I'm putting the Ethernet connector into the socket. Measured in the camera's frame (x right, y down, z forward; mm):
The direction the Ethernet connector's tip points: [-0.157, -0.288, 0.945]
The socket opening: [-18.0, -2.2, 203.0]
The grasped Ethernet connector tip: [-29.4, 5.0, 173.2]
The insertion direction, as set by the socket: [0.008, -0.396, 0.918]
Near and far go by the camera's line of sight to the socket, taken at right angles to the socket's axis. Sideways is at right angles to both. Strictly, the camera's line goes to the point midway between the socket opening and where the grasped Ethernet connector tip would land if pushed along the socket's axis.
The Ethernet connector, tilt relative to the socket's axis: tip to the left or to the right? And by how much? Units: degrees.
Left, 7°
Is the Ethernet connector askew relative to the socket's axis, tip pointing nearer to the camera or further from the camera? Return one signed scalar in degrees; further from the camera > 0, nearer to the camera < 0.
+9
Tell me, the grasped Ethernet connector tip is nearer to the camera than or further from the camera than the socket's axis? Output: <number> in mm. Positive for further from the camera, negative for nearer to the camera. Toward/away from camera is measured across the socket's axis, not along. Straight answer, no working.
-1.5
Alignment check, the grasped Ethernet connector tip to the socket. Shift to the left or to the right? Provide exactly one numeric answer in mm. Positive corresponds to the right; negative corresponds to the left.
+12.2
